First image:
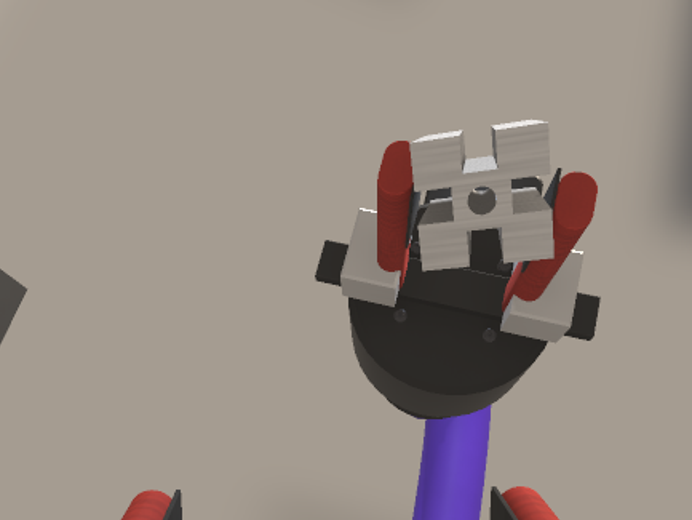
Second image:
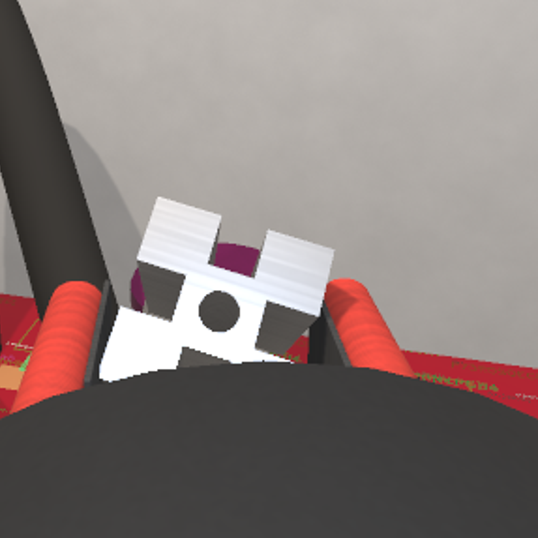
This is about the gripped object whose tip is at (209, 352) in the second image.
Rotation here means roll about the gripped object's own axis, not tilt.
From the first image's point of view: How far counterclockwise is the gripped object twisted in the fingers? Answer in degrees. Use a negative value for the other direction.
18

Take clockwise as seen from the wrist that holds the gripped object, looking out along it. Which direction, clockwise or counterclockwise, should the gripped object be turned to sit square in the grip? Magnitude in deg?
counterclockwise, 18°

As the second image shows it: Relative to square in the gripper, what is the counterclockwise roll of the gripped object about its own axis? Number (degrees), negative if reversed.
-18
